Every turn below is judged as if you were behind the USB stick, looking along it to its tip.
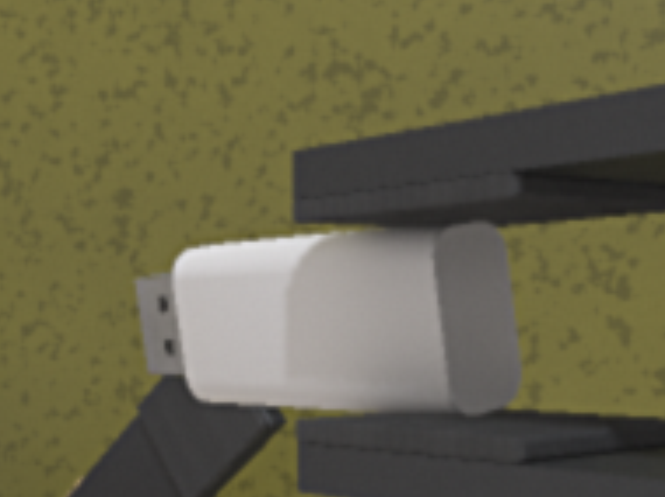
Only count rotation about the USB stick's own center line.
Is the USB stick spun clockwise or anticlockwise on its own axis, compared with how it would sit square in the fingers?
anticlockwise
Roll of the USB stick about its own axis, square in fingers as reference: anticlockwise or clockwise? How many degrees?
anticlockwise, 9°
